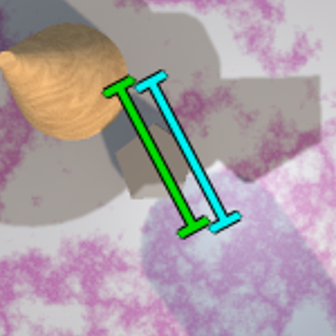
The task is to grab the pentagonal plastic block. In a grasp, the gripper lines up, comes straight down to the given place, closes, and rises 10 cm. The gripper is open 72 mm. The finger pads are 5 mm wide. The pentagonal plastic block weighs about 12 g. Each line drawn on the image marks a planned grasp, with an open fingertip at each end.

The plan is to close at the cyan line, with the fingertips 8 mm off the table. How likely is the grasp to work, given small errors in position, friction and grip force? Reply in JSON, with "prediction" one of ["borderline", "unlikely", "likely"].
{"prediction": "unlikely"}
